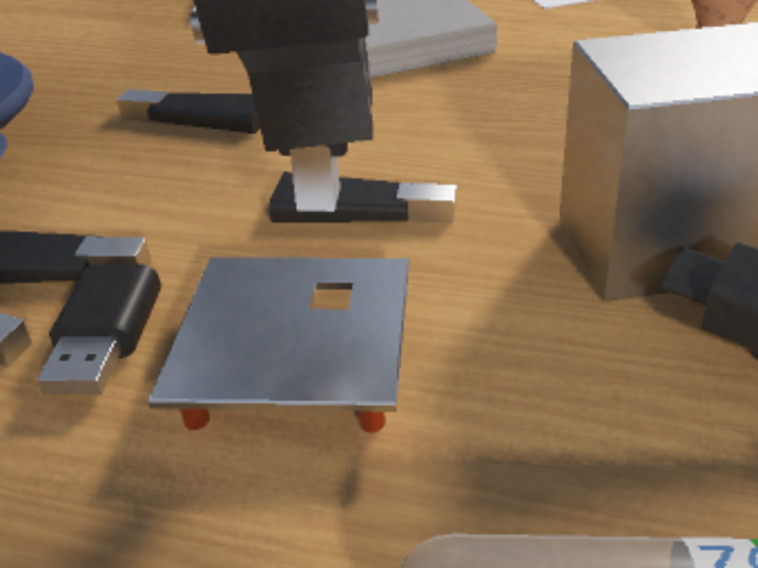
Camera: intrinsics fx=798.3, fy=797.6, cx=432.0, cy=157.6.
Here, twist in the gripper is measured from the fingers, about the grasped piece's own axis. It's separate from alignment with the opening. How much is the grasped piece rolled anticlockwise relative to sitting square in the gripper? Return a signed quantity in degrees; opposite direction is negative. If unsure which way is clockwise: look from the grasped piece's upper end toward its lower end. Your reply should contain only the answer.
-7

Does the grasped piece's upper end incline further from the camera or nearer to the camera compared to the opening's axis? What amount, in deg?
1° nearer

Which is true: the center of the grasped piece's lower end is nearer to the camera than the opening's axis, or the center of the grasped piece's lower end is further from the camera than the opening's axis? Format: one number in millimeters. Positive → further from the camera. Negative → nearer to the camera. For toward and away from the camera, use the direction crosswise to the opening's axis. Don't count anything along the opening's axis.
0.1
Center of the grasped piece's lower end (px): (318, 200)
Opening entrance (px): (331, 295)
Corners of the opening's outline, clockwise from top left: (315, 282), (353, 282), (348, 309), (308, 308)
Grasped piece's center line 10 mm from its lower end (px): (314, 157)
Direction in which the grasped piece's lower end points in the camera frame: [0.00, 0.84, 0.55]
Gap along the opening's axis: 24.6 mm
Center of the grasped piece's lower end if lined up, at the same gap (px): (320, 200)
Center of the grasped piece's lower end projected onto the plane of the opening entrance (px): (330, 295)
